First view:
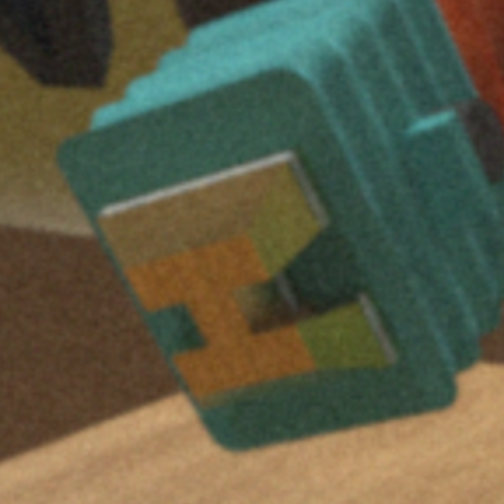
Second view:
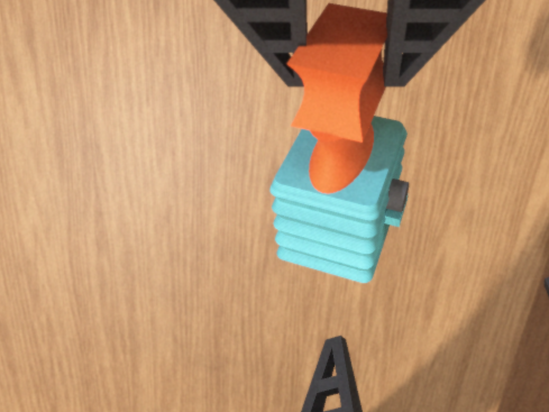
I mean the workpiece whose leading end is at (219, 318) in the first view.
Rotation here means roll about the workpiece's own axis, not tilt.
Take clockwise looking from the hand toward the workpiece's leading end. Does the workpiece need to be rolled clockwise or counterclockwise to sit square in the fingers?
counterclockwise
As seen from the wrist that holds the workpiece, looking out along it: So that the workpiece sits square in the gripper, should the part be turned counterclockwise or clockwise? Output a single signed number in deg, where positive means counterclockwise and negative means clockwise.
19
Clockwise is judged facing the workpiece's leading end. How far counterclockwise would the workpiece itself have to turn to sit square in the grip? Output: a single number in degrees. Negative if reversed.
-19
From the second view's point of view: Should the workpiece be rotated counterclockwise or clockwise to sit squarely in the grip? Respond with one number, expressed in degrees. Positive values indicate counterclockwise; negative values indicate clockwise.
19
